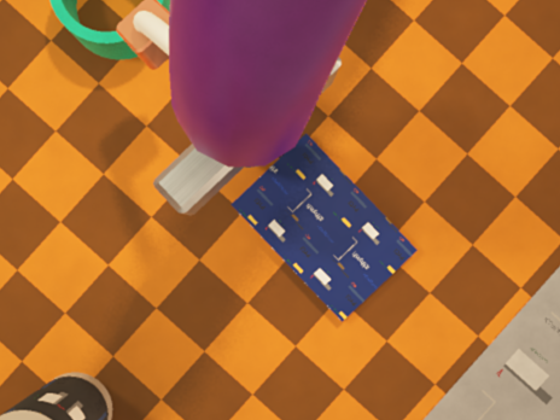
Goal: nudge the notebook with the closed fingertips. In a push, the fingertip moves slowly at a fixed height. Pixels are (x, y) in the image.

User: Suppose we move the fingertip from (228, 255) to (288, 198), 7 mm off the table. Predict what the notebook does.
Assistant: It slides, and turns clockwise by about 25° (seen from above).
